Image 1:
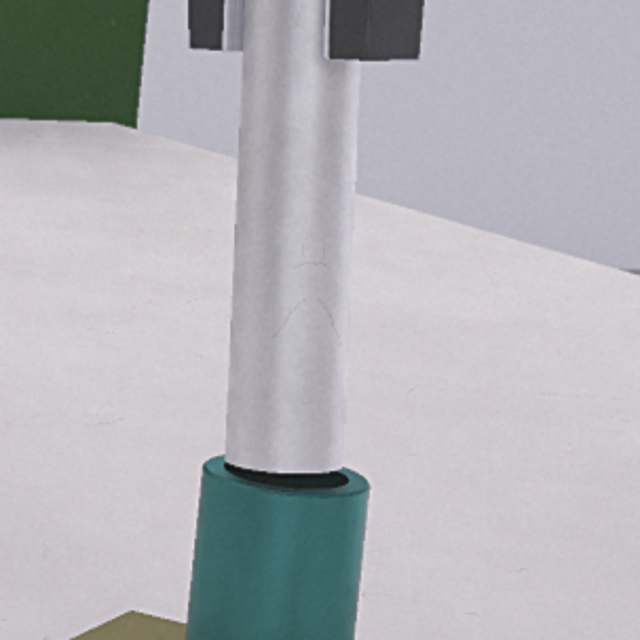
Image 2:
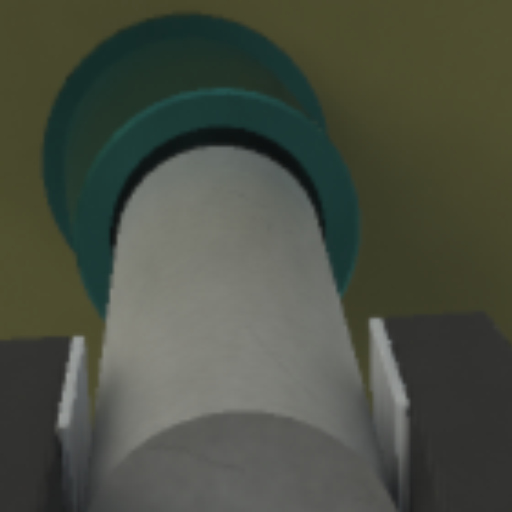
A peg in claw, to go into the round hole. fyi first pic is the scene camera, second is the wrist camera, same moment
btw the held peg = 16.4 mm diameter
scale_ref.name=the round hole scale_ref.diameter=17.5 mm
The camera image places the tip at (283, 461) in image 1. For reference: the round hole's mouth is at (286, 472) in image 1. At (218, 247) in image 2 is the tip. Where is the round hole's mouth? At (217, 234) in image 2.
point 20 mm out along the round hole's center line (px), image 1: (301, 330)
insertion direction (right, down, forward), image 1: [-0.10, 0.99, 0.03]
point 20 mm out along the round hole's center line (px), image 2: (241, 288)
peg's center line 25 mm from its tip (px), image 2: (223, 320)
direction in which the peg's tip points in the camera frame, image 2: [0.05, -0.33, 0.94]
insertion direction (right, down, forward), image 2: [-0.02, -0.33, 0.94]
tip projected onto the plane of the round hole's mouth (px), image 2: (216, 243)
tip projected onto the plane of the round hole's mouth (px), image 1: (282, 473)

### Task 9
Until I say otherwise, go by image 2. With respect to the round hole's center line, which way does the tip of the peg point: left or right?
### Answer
right

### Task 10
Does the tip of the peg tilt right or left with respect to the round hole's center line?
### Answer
right

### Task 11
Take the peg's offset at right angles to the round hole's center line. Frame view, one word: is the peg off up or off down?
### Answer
down
